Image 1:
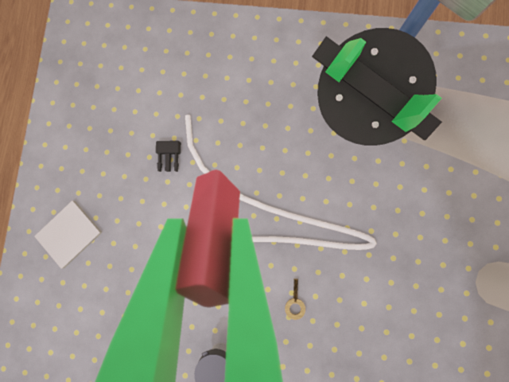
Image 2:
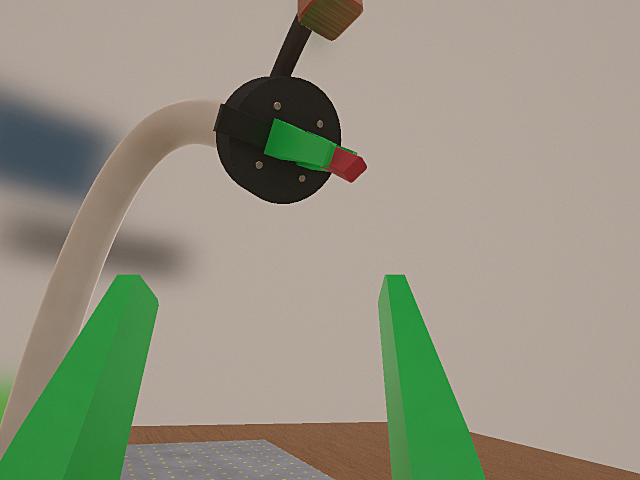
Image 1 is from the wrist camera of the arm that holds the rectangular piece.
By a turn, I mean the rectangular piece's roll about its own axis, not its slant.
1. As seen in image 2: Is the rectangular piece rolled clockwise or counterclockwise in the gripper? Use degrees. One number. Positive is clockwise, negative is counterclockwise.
31
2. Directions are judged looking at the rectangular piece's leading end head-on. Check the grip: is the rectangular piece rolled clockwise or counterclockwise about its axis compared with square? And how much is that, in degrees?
31 deg clockwise
